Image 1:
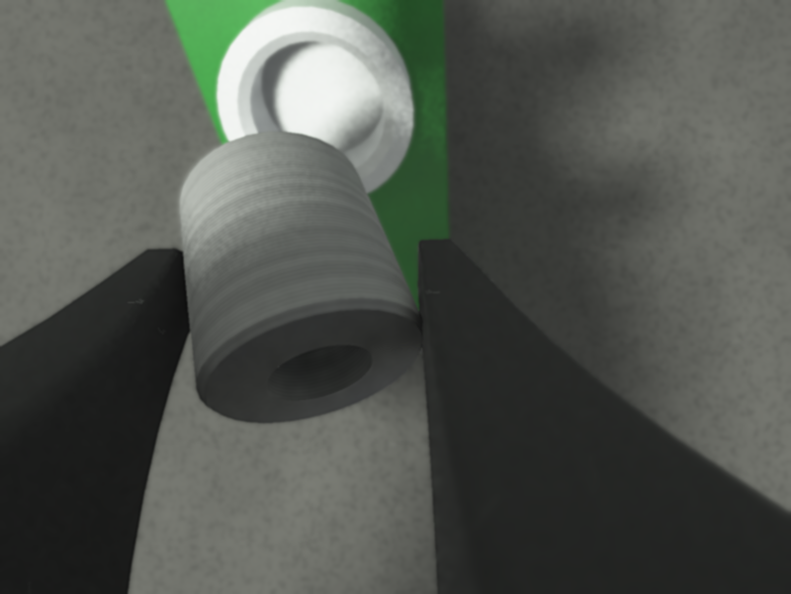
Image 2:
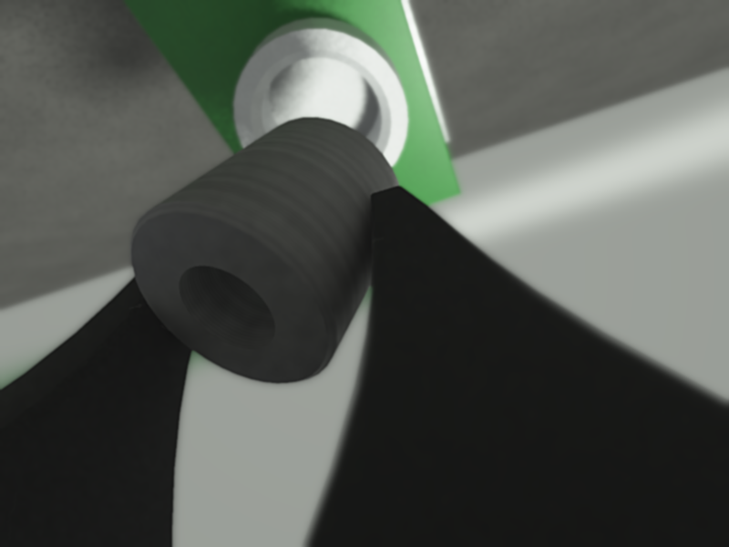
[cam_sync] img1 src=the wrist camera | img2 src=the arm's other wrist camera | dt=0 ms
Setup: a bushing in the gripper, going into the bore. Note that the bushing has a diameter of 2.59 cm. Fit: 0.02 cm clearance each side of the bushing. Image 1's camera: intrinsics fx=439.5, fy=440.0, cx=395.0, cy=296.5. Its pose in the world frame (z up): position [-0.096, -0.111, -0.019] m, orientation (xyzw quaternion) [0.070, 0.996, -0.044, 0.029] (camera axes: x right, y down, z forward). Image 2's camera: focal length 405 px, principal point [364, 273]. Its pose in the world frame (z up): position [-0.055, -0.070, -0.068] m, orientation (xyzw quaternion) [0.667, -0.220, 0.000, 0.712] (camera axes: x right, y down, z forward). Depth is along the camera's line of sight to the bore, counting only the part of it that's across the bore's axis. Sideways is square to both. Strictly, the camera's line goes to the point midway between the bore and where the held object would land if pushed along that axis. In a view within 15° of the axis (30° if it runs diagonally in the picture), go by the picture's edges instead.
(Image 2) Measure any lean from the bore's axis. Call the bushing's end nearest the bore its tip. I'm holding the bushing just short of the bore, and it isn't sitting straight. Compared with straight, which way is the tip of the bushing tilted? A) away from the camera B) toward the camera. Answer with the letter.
A
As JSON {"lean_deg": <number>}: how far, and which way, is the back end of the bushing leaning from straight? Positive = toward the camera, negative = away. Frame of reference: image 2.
{"lean_deg": 2}
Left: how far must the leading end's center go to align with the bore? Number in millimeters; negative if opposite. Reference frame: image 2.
2
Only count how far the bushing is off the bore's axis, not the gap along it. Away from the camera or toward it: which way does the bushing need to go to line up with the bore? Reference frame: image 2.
away
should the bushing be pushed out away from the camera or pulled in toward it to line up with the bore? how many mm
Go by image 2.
pushed out away from the camera, 2 mm
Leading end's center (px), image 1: [277, 210]
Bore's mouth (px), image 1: [317, 119]
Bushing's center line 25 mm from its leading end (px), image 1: [316, 356]
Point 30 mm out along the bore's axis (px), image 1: [295, 203]
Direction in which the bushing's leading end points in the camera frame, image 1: [-0.32, -0.78, 0.53]
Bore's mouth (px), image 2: [321, 126]
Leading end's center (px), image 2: [325, 199]
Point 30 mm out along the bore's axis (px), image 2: [312, 205]
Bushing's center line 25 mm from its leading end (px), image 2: [238, 297]
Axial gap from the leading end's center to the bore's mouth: 31 mm
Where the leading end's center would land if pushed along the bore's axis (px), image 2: [332, 119]
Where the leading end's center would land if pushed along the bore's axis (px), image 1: [304, 124]
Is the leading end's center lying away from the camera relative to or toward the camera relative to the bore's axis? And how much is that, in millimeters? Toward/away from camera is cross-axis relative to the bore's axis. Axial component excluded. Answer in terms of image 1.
Away, 2 mm
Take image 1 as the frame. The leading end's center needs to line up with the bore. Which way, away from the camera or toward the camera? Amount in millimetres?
Toward, 2 mm
